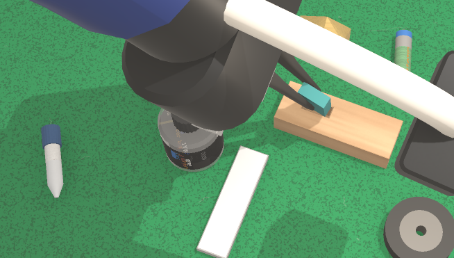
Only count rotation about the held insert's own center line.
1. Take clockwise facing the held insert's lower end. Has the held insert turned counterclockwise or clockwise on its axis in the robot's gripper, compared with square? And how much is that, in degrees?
counterclockwise, 11°

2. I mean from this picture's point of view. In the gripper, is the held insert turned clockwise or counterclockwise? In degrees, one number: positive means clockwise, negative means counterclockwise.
11

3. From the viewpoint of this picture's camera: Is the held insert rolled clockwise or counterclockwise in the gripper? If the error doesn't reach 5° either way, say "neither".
clockwise
